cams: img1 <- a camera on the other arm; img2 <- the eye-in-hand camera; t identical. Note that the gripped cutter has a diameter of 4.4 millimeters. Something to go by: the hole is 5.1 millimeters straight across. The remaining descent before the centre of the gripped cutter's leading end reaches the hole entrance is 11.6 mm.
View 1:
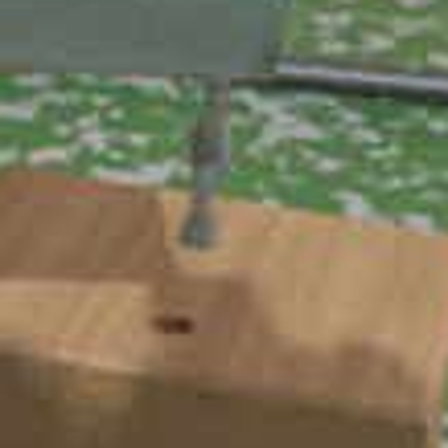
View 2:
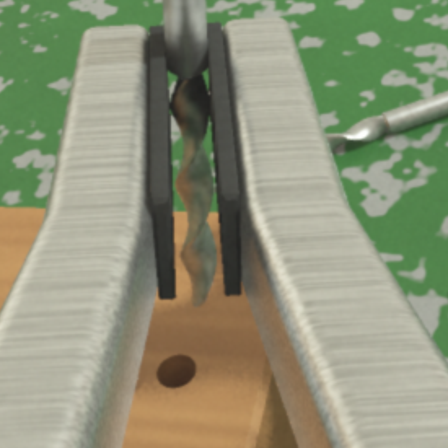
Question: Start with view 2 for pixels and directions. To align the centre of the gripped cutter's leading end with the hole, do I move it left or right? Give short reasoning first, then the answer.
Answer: Bottom at (200, 293), hole at (176, 371)
Gap along the axis ≈ 11.6 mm
Pushed straight in, it lands at (219, 358)
Its miss has a component of 44.3 px right
Scale that way ≈ 8.08 px/mm
Offset = 44.3 / 8.08 = 5.5 mm
Answer: left
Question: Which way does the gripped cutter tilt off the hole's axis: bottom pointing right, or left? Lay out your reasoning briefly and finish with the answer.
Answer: Bottom at (200, 293)
30 mm back along its center line: (188, 90)
If it were straight, that would be at (142, 95)
The difference has a component of 45.4 px right
At about 9.49 px/mm, that's 45.4 / 9.49 = 4.8 mm
Its back end leans asin(4.8 / 30) = 9° that way, so its bottom points left
Answer: left
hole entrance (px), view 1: (172, 324)
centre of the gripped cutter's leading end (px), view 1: (195, 244)
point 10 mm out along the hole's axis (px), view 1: (181, 238)
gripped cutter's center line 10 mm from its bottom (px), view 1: (207, 159)
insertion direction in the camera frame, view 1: [-0.08, 0.90, 0.44]
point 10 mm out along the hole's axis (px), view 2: (158, 315)
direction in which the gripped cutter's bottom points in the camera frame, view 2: [0.05, 0.85, 0.52]
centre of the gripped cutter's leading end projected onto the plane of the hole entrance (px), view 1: (184, 346)
